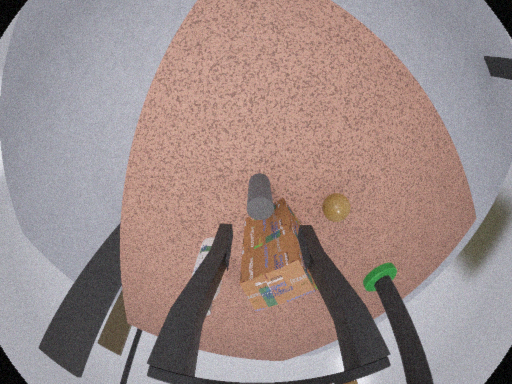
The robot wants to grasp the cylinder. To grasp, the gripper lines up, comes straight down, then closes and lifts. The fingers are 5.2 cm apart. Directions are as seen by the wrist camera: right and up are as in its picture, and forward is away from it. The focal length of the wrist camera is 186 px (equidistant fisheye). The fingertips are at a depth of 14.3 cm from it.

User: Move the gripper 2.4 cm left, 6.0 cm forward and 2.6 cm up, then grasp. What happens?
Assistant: A finger hits the cylinder on the way in.
